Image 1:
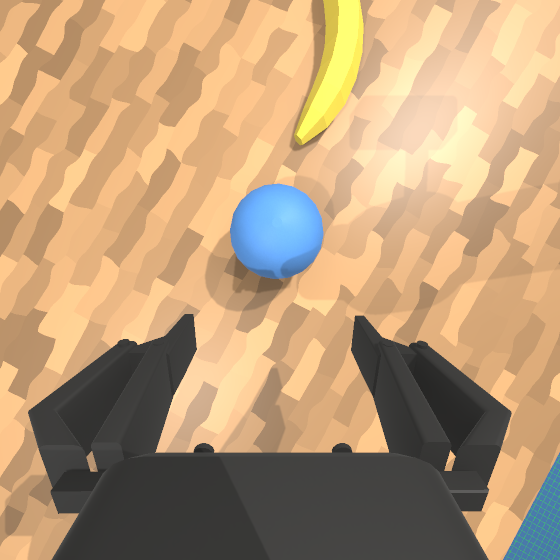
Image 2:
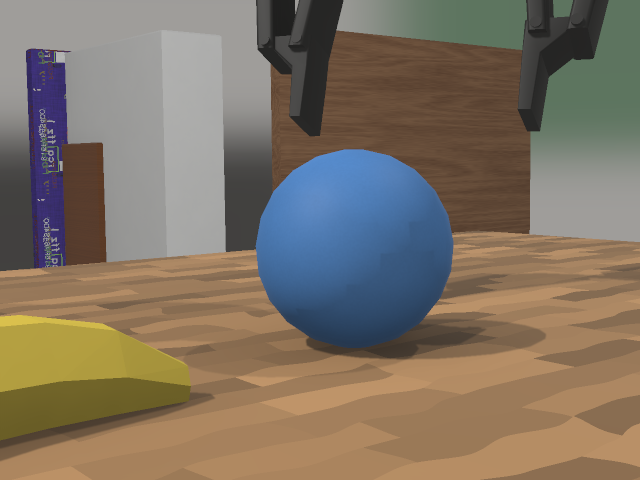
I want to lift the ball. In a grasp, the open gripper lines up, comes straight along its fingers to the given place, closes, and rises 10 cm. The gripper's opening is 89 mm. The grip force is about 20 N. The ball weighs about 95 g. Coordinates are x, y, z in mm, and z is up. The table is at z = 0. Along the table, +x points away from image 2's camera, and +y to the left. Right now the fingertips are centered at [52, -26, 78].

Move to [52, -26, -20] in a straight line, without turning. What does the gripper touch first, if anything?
The table
